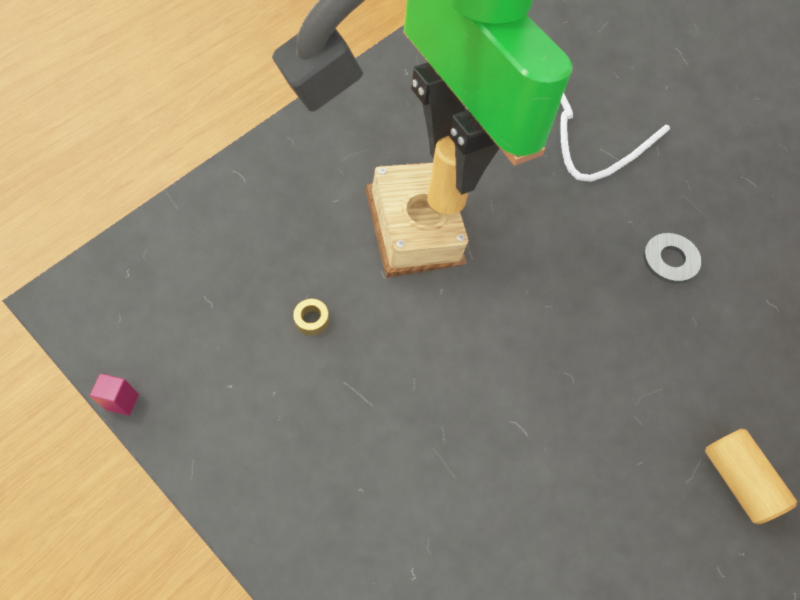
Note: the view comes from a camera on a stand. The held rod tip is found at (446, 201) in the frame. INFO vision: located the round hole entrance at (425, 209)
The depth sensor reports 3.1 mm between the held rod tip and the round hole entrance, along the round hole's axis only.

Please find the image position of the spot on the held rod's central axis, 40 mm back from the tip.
(454, 162)

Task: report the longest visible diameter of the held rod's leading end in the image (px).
33 px

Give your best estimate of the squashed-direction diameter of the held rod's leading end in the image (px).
25 px

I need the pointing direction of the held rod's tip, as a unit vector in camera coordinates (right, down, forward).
[-0.08, 0.53, 0.84]

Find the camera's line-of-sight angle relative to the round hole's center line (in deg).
38°

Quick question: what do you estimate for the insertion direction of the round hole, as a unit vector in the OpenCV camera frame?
[-0.14, 0.47, 0.87]

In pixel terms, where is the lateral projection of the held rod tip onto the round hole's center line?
(426, 207)

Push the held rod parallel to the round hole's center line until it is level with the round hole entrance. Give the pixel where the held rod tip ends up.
(445, 203)

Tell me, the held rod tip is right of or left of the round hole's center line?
right

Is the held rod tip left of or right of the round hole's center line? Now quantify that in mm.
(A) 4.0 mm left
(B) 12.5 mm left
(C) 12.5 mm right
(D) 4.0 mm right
C

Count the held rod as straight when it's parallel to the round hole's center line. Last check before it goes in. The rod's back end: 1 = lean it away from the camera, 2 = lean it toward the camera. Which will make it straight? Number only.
2

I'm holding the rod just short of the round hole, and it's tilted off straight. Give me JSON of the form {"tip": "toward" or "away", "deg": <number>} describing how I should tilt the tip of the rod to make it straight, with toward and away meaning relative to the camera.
{"tip": "away", "deg": 3}

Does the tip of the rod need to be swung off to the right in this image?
No.

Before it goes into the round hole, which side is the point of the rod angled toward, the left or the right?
It's angled toward the right.

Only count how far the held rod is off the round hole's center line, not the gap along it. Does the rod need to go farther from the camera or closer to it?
Closer to the camera, by 10.9 mm.
